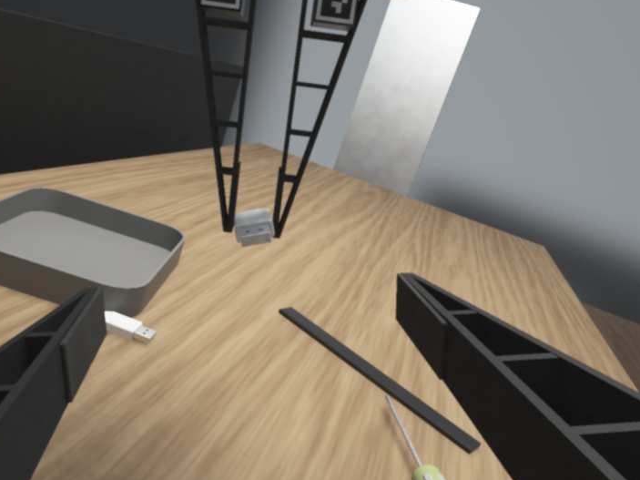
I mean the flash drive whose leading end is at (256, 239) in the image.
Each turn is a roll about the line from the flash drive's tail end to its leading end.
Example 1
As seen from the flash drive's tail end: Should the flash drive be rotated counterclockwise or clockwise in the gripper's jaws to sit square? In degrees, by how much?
16° counterclockwise
